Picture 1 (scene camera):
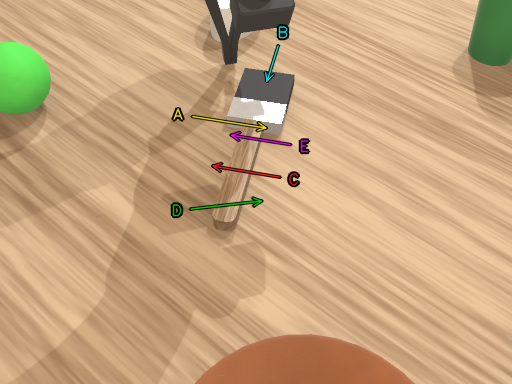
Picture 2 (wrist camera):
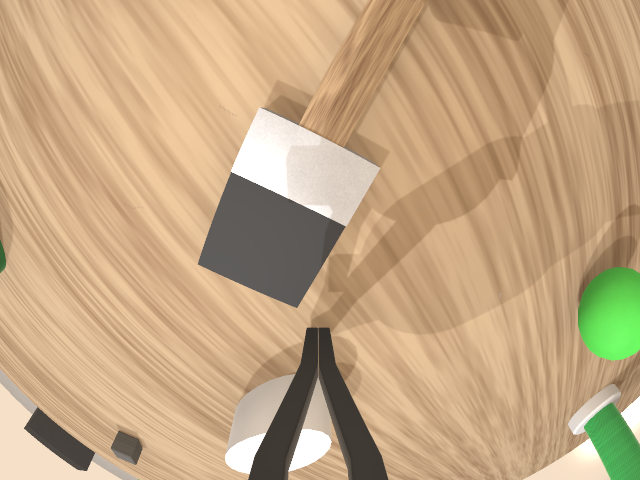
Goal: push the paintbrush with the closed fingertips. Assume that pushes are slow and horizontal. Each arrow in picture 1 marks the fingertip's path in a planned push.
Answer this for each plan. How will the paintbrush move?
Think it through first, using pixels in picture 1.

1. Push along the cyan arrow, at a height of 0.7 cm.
Center of mass: (253, 126)
Path: (278, 45) to (267, 81)
Looking along the push, its line passes 0.1 cm right of the center of mass.
That leaves almost no lever to turn it.
Answer: It slides along with almost no turn.
